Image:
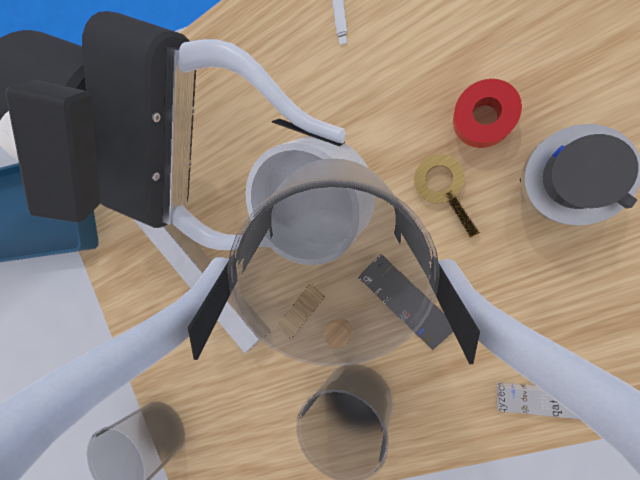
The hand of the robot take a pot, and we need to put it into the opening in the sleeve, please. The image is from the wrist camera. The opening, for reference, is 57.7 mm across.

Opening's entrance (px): (299, 208)
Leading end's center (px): (333, 223)
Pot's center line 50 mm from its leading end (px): (332, 280)
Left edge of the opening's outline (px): (251, 201)
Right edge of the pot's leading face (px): (397, 224)
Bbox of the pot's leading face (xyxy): [269, 158, 397, 279]
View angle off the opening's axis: 33°
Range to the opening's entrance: 18.4 cm
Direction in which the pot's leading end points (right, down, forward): [0.03, -0.40, 0.91]
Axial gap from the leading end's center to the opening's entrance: 22 mm
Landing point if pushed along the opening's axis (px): (350, 207)
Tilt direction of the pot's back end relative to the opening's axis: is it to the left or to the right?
Right
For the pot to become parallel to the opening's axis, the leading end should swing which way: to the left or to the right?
Right
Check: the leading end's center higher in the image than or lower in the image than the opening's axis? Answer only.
Higher
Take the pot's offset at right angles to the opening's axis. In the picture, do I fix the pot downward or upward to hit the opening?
Fix it downward in the picture.
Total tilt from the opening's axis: 22°
